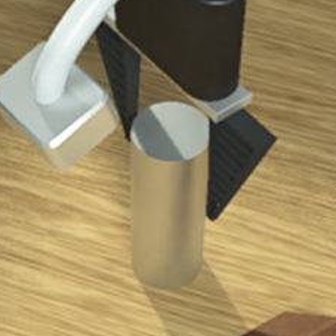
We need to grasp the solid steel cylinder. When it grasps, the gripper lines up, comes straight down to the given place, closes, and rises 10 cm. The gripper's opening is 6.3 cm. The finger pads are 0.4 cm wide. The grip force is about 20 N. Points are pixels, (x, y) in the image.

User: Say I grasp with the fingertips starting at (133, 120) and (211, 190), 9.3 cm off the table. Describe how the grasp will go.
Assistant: It's held firmly, and lifts cleanly.
